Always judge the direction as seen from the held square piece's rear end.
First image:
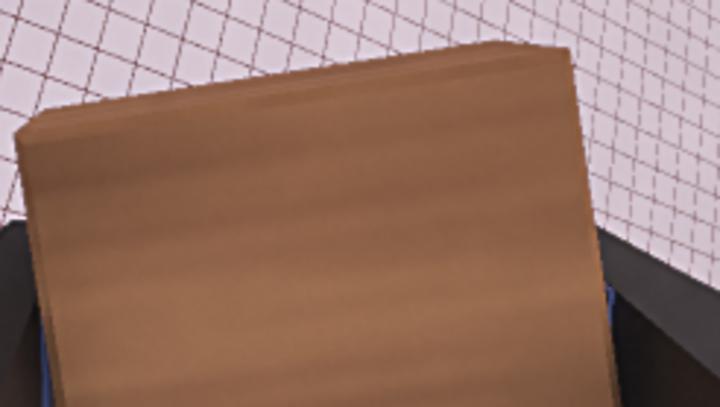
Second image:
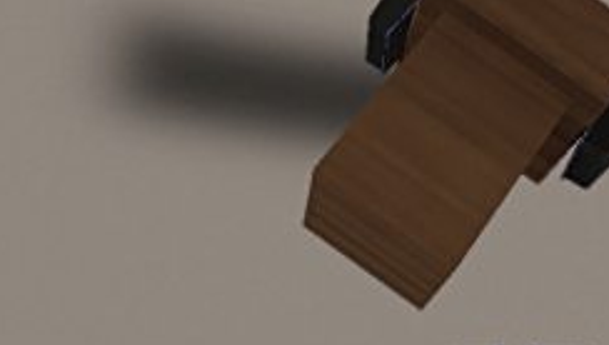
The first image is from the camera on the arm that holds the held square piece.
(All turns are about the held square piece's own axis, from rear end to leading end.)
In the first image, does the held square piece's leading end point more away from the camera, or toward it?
Away

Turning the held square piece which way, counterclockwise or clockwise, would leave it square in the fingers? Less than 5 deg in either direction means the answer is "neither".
Clockwise

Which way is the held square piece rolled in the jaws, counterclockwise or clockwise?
Counterclockwise
